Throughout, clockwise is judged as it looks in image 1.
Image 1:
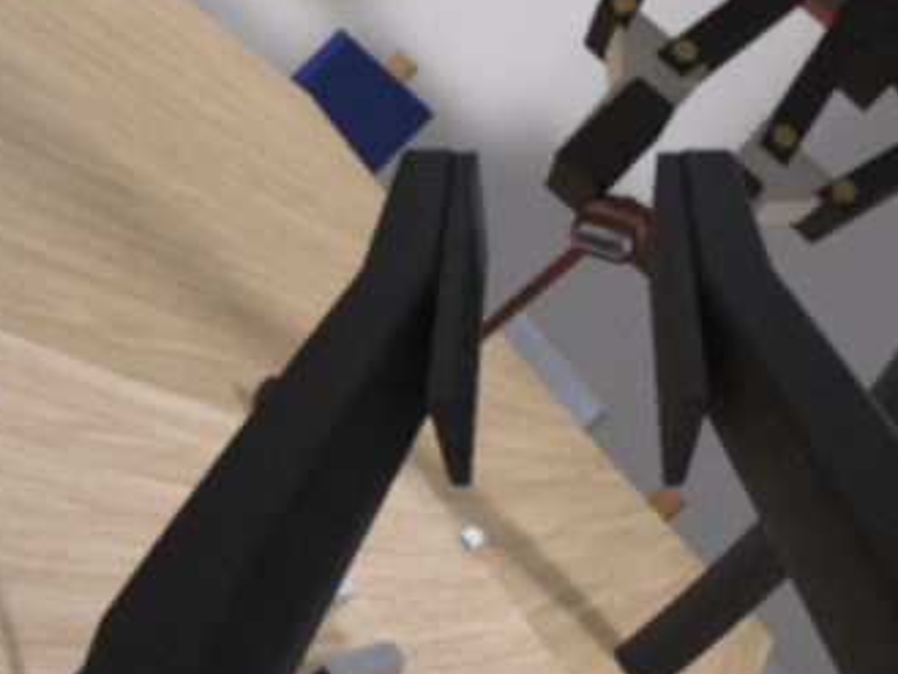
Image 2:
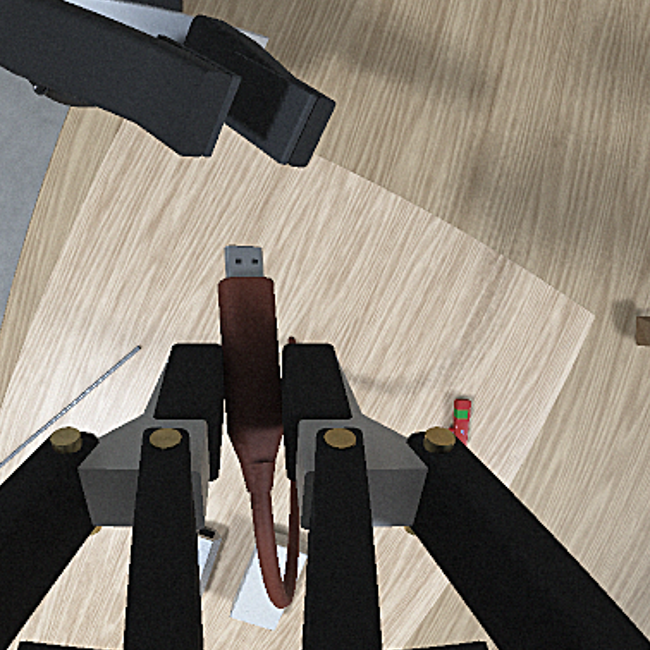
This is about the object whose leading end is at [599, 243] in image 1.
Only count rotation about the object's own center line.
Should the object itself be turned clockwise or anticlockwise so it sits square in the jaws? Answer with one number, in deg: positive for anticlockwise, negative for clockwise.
-24
